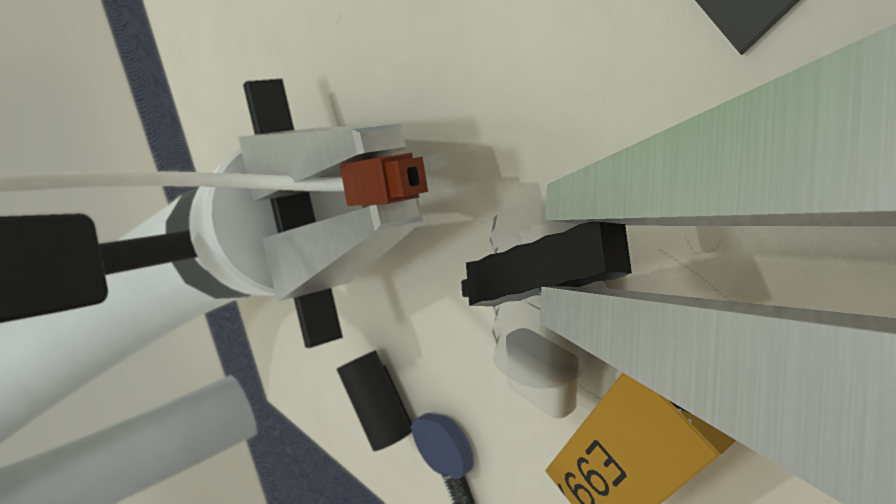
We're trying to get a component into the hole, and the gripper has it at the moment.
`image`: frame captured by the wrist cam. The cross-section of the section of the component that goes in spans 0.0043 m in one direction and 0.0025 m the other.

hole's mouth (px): [413, 176]
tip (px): [465, 288]
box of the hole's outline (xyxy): [407, 166, 419, 186]
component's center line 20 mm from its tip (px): [520, 273]
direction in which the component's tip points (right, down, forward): [-0.56, 0.22, 0.80]
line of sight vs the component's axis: 37.6°
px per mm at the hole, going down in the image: 4.0
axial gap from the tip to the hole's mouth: 1.2 cm
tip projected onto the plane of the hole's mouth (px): [438, 284]

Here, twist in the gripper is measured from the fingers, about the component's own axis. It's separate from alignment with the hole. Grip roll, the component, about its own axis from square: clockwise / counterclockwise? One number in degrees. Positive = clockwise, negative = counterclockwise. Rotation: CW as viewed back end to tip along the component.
1.4

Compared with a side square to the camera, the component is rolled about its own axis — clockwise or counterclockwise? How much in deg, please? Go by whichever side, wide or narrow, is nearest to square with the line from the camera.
14.2° clockwise

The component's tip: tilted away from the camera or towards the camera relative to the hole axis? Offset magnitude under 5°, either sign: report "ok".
ok

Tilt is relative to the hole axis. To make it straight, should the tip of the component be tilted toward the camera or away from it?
The tip should be tilted 2.5° away from the camera.

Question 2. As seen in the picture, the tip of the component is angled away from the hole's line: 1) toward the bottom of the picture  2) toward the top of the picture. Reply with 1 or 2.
1

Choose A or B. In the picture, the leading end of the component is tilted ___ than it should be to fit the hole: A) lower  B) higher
A

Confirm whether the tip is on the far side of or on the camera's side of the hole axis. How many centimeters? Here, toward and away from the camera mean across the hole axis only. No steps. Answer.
0.8 cm to the far side

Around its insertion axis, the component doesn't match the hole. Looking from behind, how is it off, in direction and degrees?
Clockwise by 16.0°

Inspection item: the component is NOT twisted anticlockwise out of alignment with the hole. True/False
True
